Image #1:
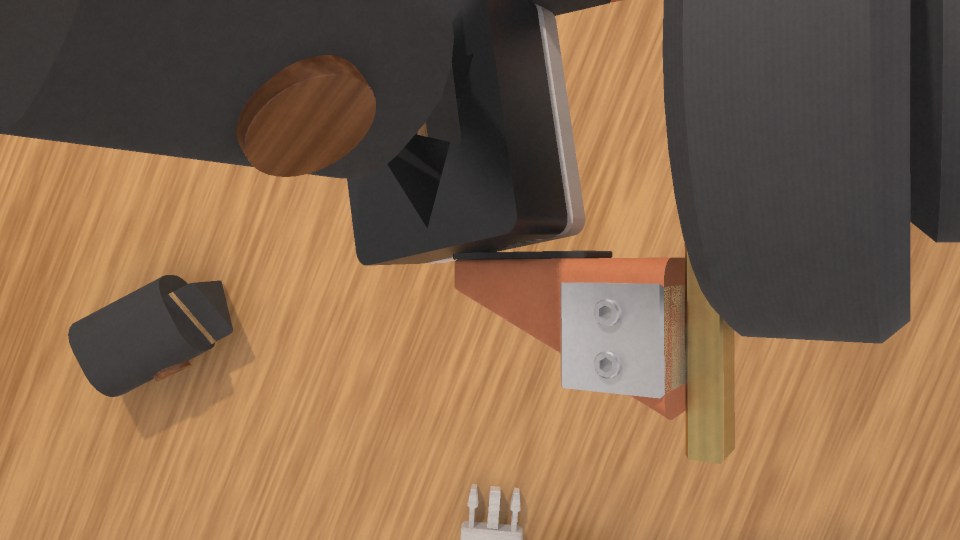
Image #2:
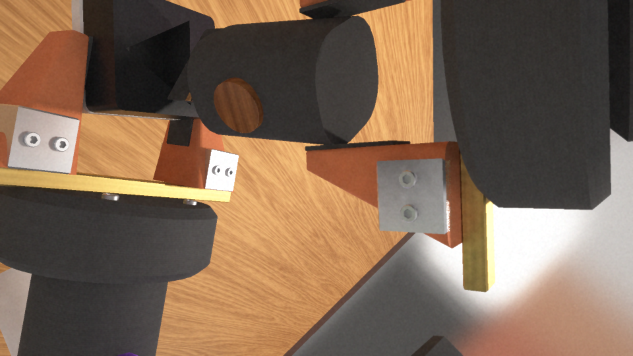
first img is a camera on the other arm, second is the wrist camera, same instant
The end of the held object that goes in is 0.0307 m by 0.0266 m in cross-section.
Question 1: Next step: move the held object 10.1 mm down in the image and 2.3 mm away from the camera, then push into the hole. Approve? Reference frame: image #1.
No. Swing the held object's tail end 2.2° down in the image and 4.6° away from the camera, pivoting on its tip. Roll it 29.3° clockwise, as seen from its tail end. Then make that move, and guide it straight in.
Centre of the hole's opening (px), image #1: (414, 130)
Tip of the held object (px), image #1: (410, 68)
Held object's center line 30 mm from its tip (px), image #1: (263, 15)
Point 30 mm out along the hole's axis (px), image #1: (270, 103)
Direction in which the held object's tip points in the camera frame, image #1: [0.55, -0.02, 0.83]
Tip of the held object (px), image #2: (200, 79)
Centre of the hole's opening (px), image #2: (170, 58)
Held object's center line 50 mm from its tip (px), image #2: (319, 80)
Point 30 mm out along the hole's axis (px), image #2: (236, 48)
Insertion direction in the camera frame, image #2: [-0.86, -0.03, 0.51]
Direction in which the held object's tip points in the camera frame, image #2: [-0.86, -0.12, 0.50]
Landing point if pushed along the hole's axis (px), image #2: (188, 80)
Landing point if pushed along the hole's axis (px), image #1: (435, 76)
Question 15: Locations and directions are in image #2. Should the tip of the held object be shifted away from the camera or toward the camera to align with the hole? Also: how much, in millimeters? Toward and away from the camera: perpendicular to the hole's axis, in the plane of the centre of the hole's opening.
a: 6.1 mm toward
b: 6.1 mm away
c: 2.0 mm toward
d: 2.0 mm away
a
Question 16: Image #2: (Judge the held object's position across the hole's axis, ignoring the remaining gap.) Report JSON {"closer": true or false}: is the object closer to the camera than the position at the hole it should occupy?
{"closer": false}
